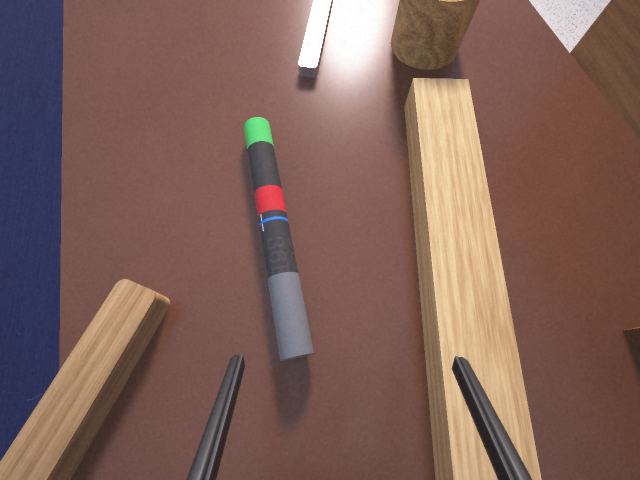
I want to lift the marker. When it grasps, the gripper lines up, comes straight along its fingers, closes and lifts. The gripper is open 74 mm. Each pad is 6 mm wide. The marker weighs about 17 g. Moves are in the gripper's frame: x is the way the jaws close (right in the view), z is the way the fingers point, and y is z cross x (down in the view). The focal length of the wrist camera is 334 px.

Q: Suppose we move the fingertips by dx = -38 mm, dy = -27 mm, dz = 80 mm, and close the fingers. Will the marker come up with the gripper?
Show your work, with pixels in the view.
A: Open fingertips: [198, 203] and [338, 204]
Their height above the table: 19 mm
Way in: clear.
Between the pads: nothing. They close 1 mm to the side of it.
Answer: No

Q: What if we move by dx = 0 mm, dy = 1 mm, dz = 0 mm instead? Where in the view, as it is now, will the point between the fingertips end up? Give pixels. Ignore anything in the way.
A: [348, 363]

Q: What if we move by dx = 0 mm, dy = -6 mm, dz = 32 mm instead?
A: [344, 292]
